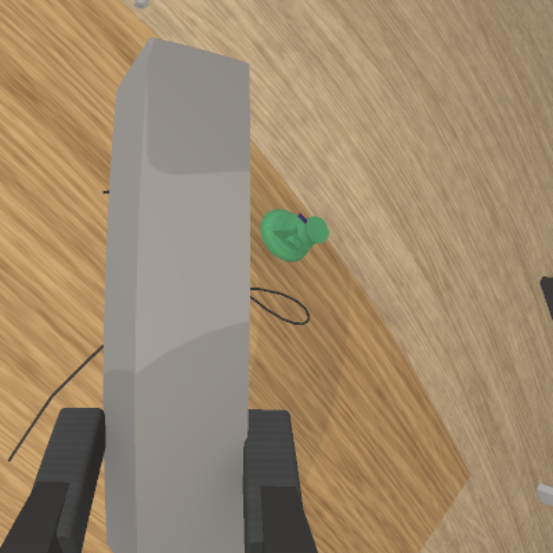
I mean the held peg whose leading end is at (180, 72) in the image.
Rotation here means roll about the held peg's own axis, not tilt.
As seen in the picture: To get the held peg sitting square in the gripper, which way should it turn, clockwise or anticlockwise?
Anticlockwise
